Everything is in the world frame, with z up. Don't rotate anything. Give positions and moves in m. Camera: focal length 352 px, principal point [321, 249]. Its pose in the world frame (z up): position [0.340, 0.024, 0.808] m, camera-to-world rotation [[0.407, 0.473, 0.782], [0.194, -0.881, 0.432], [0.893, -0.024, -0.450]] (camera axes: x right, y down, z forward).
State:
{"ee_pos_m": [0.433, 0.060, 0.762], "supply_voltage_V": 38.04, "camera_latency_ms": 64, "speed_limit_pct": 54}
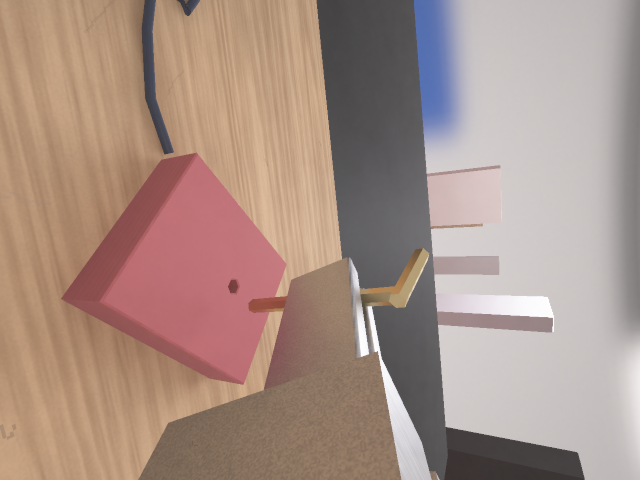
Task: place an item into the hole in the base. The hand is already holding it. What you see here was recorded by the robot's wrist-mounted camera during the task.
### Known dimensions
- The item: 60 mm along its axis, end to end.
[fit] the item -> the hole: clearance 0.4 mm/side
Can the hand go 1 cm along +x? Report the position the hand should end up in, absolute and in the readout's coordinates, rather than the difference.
[0.443, 0.060, 0.762]

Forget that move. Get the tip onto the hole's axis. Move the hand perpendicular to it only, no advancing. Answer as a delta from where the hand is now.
[-0.002, 0.007, 0.000]
